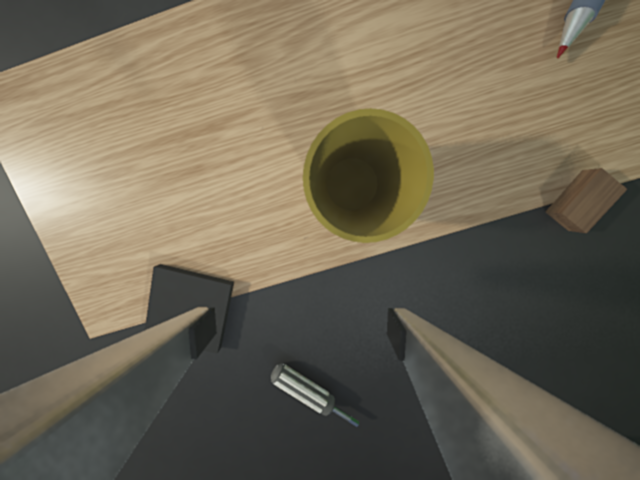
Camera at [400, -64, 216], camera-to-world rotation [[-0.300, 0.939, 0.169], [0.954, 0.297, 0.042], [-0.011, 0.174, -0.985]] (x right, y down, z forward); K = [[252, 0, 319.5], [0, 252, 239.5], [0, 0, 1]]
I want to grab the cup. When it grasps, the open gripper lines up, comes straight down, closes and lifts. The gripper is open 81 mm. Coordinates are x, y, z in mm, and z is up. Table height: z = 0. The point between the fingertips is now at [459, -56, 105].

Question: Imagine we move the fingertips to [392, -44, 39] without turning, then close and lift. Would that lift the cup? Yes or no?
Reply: Yes
